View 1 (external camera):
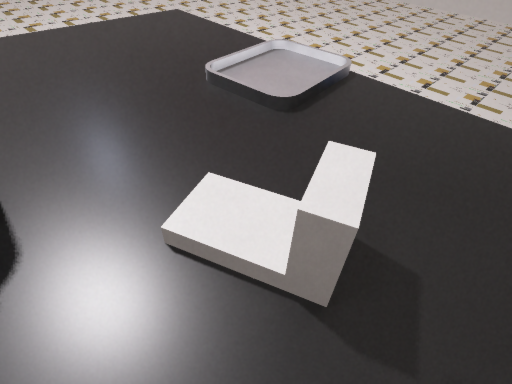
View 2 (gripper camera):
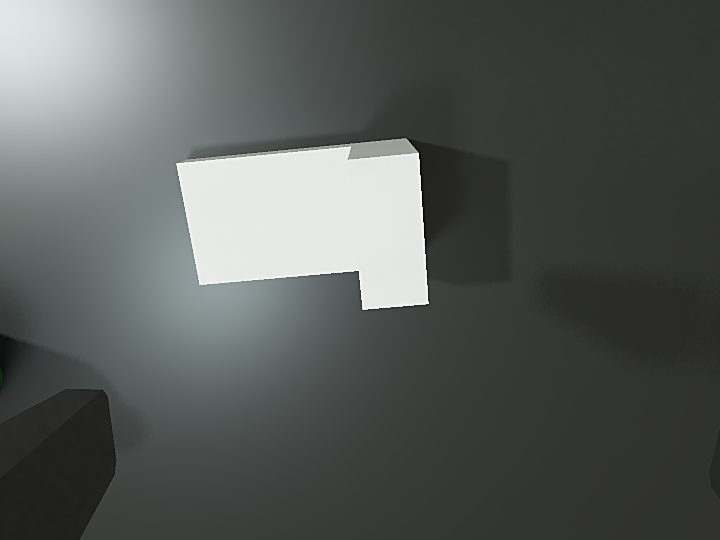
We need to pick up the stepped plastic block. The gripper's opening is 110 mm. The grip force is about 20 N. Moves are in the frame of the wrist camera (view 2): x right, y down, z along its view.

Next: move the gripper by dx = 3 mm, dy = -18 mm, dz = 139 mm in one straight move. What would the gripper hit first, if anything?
Nothing

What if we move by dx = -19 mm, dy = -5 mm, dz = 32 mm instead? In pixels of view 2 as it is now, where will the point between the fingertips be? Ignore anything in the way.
(321, 372)

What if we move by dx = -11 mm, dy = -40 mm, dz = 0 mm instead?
(351, 217)

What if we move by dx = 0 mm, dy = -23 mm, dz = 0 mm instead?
(413, 306)
